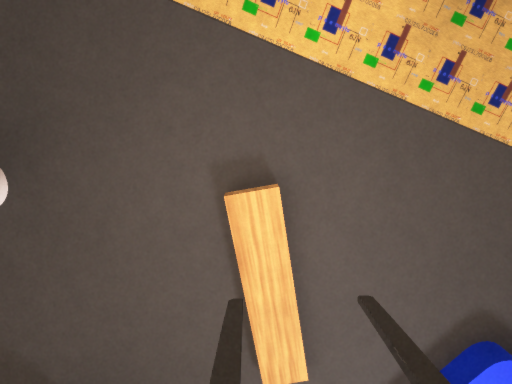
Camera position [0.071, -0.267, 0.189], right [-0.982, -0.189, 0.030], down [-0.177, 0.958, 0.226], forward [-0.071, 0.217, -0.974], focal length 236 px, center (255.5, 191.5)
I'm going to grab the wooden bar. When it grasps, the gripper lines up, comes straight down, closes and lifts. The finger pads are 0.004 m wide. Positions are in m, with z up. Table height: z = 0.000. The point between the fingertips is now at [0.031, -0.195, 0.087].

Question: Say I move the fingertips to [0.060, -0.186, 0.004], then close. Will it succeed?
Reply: No.

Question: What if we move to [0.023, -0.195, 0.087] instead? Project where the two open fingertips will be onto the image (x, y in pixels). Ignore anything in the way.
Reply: [259, 303] and [372, 301]

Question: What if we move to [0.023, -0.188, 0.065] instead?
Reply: [255, 287] and [349, 284]

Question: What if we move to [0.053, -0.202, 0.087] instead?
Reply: [200, 282] and [318, 279]
